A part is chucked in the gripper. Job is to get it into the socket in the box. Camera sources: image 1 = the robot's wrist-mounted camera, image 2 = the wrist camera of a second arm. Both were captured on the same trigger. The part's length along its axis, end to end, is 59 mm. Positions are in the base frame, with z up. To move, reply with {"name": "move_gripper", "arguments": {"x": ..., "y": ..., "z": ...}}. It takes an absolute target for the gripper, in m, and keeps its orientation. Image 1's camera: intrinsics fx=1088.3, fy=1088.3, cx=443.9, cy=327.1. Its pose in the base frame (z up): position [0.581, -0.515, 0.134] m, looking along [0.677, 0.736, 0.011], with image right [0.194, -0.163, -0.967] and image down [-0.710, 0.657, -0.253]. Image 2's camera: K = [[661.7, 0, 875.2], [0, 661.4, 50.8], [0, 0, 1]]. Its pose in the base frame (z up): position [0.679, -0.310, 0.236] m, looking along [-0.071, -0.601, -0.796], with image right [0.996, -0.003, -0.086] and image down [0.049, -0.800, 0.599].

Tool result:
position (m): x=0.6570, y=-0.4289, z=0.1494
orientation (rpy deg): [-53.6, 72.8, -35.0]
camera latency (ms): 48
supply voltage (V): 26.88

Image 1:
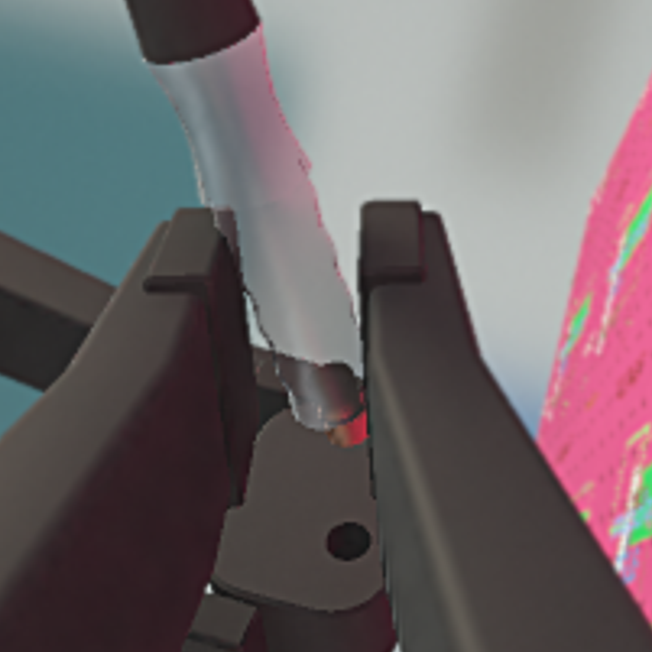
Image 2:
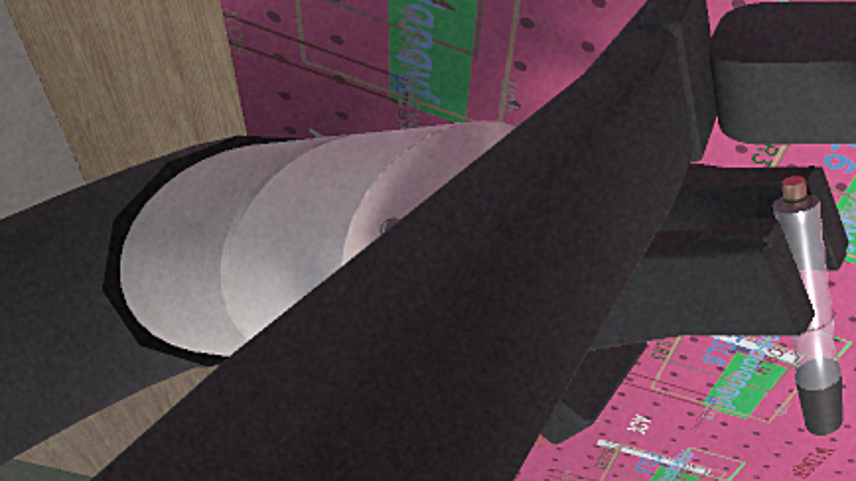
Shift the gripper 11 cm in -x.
{"name": "move_gripper", "arguments": {"x": 0.5470, "y": -0.4289, "z": 0.1494}}

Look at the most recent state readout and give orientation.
[-53.6, 72.8, -35.0]

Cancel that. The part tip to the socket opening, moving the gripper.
{"name": "move_gripper", "arguments": {"x": 0.6571, "y": -0.4060, "z": 0.1473}}
